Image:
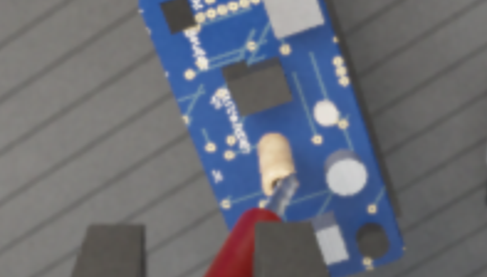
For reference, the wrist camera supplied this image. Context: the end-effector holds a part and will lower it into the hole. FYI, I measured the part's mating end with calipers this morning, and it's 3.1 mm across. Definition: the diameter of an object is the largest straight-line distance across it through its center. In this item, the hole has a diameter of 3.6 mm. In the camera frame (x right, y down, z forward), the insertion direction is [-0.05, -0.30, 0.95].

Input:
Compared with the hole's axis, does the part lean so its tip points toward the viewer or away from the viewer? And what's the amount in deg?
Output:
8° away
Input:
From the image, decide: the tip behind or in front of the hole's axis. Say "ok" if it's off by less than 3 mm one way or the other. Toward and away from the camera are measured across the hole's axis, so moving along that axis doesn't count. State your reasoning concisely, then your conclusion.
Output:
Tip at [293, 173], hole at [280, 186]
Gap along the axis ≈ 0.2 mm
Pushed straight in, it lands at [293, 172]
Its miss has a component of 11.0 px toward the viewer
Scale that way ≈ 5.09 px/mm
Offset = 11.0 / 5.09 = 2.2 mm
So: ok
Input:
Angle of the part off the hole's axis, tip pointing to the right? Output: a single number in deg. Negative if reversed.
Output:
18
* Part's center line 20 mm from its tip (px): [263, 228]
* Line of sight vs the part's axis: 28°
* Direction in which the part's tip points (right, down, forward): [0.29, -0.22, 0.93]
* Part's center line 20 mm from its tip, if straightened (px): [307, 239]
